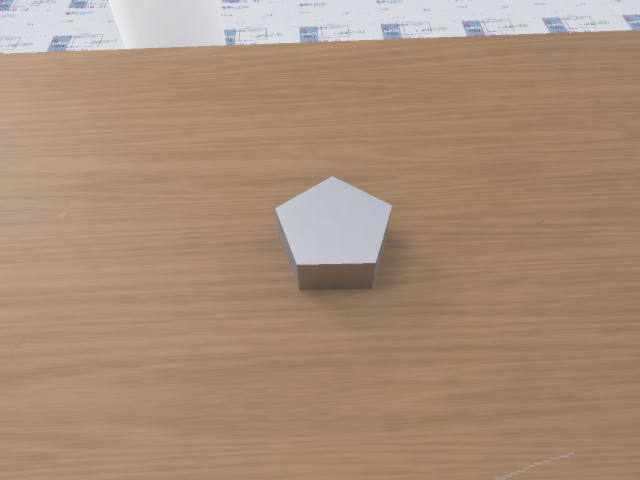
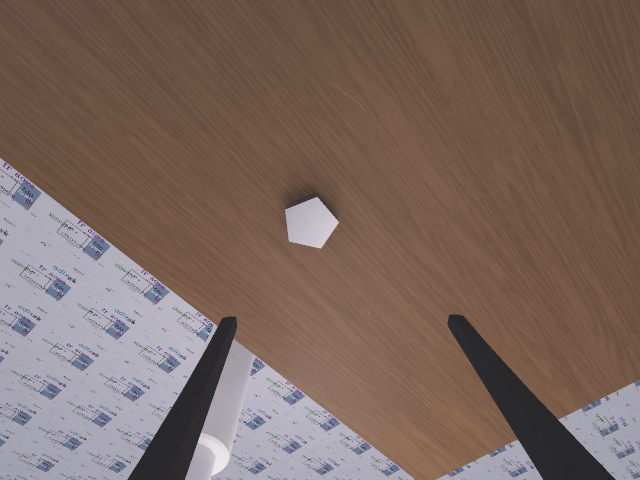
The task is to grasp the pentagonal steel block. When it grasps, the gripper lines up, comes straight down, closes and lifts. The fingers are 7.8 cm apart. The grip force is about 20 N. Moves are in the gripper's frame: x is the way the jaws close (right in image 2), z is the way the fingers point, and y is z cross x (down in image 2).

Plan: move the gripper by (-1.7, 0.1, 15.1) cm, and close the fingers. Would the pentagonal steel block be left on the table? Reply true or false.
false

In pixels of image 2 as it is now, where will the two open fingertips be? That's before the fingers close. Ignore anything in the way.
(260, 208) and (351, 208)

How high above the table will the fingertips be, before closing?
0.6 cm
